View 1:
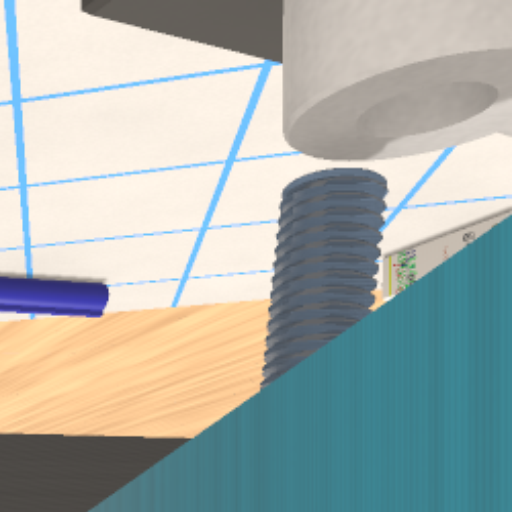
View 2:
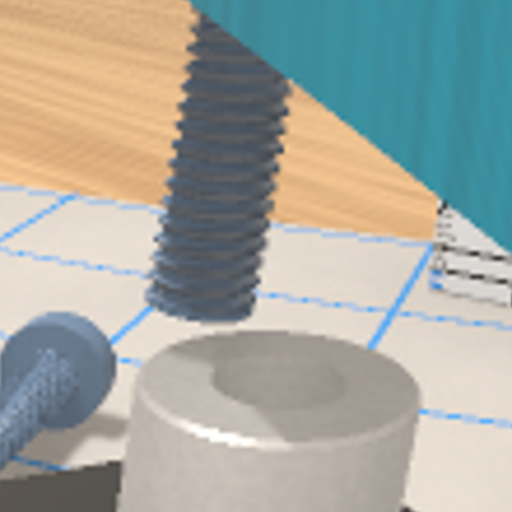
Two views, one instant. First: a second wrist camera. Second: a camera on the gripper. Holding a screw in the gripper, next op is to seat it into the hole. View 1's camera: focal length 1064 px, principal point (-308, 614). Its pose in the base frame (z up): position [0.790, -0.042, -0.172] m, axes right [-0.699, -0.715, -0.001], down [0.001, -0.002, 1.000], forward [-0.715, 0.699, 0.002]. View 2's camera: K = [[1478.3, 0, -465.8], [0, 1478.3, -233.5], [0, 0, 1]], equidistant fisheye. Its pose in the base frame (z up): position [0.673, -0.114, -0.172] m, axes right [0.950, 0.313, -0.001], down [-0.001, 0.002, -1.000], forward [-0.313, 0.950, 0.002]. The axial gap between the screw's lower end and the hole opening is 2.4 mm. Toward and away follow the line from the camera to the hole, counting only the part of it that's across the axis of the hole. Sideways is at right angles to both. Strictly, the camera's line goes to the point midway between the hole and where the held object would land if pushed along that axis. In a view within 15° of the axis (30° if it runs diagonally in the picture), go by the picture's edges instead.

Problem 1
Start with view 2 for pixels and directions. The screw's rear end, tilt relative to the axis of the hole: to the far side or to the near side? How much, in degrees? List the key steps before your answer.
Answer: If it were straight, the screw would be seen about 70° from end-on
It's seen about 75° from end-on
Its rear end leans 75 - 70 = 5° to the far side, so its leading end points to the near side
So: far side, 5°

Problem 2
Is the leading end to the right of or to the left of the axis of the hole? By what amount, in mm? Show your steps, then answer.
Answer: Leading end at (197, 307), hole at (279, 381)
Gap along the axis ≈ 2.4 mm
Pushed straight in, it lands at (194, 340)
Its miss has a component of 89.8 px left
Scale that way ≈ 14.77 px/mm
Offset = 89.8 / 14.77 = 6.1 mm
So: left, 6.1 mm

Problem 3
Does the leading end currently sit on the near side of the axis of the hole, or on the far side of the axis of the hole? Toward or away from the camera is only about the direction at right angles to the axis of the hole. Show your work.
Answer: View 2: leading end at (197, 307), hole at (279, 381)
View 1: leading end at (333, 187), hole at (424, 110)
Let g be the gap along the axis, d the offset away from view 2's camera, and s the offset to the right in view 2
s ≈ -6.1 mm
In view 2 it looks 4.5 mm out along the axis: 0.92 g + 0.39 d + 0.01 s = 4.5
In view 1 it looks -6.3 mm across the axis (right is positive): -1.0 d + 0.01 s = -6.3
Solving: g = 2.3 mm, d = 6.2 mm
So: far side

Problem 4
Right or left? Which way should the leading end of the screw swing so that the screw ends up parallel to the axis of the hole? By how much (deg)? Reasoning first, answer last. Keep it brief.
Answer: Leading end at (197, 307)
10 mm back along its center line: (224, 163)
If it were straight, that would be at (211, 165)
The difference has a component of 12.8 px right
At about 14.66 px/mm, that's 12.8 / 14.66 = 0.9 mm
Its rear end leans asin(0.9 / 10) = 5° that way, so its leading end points left
So: right, 5°

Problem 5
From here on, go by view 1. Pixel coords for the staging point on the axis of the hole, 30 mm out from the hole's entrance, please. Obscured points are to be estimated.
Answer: (423, 503)

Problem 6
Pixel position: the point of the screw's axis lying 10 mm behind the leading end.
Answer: (321, 303)

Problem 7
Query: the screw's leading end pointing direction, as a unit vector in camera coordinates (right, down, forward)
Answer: [0.12, -0.99, 0.02]

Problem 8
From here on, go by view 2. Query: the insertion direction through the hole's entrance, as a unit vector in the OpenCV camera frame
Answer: [0.00, 1.00, 0.00]

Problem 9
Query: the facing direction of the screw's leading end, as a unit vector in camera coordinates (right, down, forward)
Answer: [-0.12, 0.99, -0.04]

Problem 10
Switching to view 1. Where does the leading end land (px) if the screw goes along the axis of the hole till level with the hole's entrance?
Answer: (333, 158)

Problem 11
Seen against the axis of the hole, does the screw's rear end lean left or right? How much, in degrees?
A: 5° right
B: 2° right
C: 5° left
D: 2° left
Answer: C

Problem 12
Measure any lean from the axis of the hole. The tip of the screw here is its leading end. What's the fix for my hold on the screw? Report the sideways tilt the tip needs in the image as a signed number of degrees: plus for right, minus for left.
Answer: -5°
